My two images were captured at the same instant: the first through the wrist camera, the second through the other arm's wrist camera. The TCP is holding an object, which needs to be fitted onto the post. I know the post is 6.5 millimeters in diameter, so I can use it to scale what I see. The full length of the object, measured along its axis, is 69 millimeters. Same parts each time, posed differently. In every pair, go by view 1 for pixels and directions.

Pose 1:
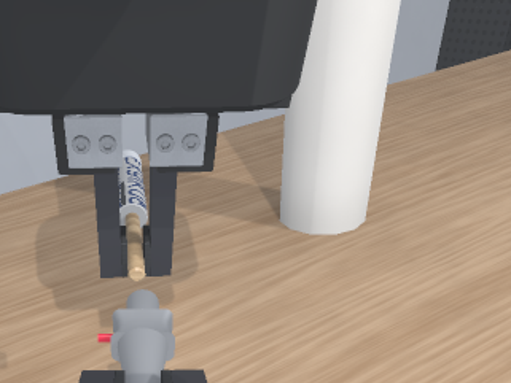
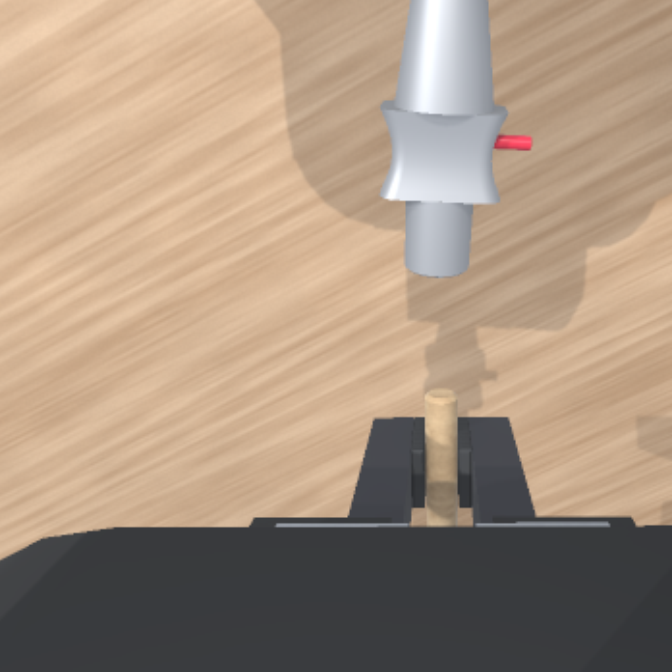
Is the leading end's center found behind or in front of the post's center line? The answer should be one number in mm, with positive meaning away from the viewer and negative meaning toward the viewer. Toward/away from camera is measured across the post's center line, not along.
-8
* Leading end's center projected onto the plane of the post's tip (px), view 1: (138, 257)

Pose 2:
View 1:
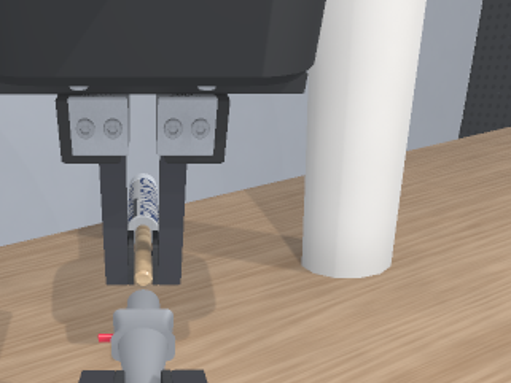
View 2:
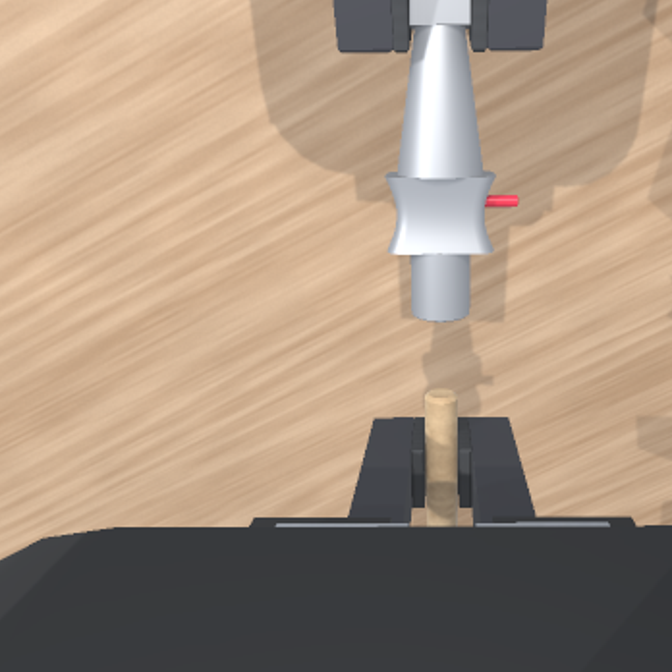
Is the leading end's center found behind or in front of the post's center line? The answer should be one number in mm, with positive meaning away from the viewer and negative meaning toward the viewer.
0
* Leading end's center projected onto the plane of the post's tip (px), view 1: (143, 280)

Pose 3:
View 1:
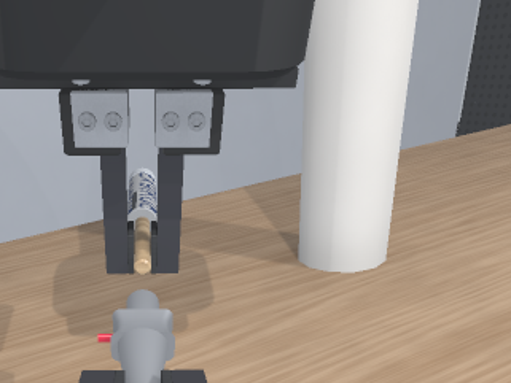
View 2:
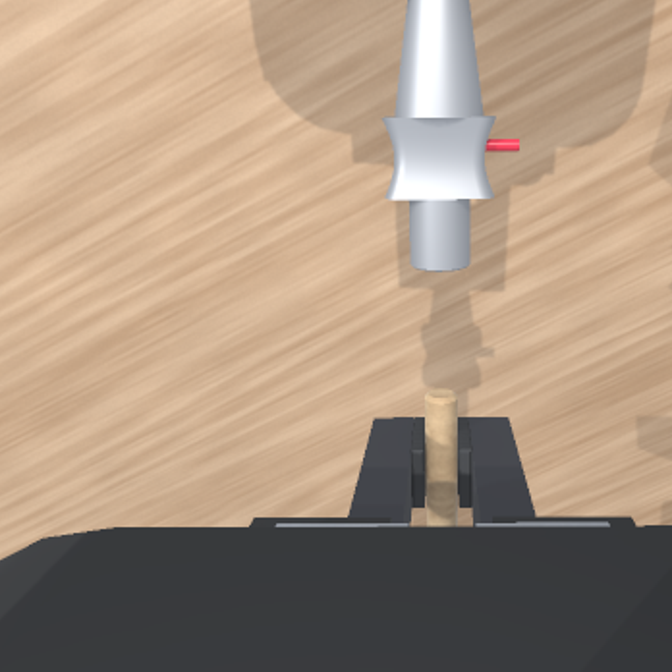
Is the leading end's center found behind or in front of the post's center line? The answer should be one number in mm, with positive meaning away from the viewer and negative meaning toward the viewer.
0
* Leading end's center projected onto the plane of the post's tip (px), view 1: (142, 268)

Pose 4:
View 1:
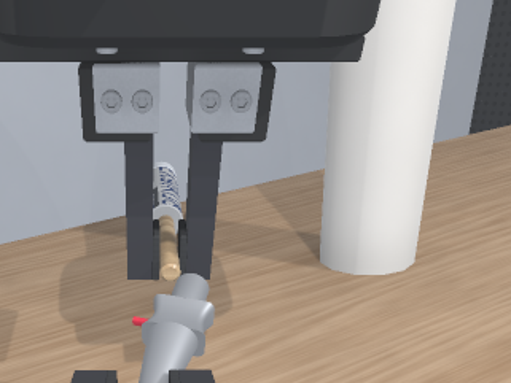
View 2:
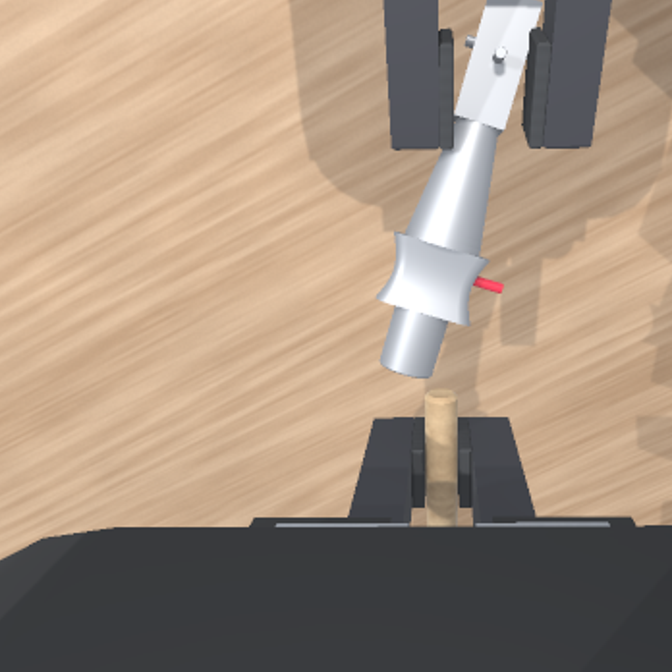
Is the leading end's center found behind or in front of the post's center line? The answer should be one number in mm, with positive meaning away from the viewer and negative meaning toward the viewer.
+3
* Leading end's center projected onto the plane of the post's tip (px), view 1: (191, 280)
